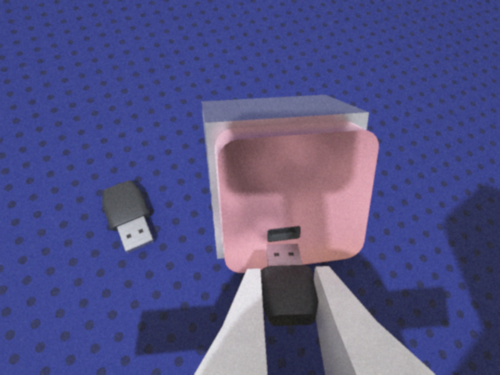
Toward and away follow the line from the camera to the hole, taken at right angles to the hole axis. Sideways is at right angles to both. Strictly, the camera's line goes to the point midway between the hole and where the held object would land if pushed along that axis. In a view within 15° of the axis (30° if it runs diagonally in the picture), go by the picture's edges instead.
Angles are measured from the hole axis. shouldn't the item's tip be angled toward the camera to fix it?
no
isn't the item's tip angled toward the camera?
yes
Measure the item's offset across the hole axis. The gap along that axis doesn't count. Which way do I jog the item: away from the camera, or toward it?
toward
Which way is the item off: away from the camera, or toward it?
away
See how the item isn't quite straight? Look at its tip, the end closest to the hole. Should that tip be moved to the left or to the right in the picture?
Left
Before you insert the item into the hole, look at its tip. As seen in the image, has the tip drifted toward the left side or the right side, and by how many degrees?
The right side, 10.9 degrees
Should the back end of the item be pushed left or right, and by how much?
Right, 10.9°
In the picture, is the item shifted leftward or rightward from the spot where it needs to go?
It's shifted leftward.
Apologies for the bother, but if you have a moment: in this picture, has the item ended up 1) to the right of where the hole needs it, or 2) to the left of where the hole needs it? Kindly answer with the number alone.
2
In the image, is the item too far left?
Yes
